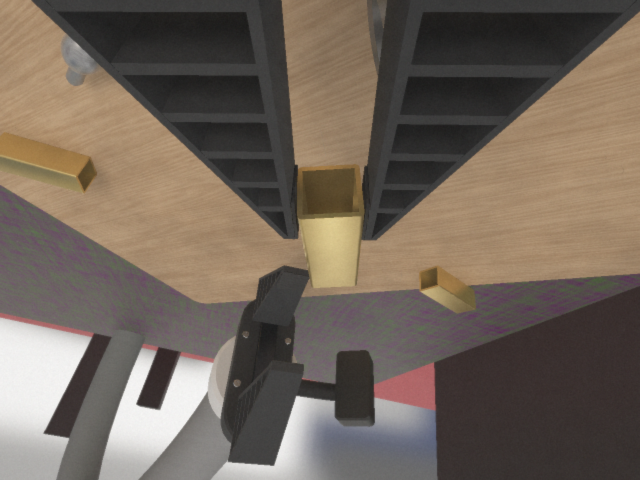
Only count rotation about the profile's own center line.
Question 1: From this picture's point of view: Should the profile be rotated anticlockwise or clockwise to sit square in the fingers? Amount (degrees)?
3 deg clockwise
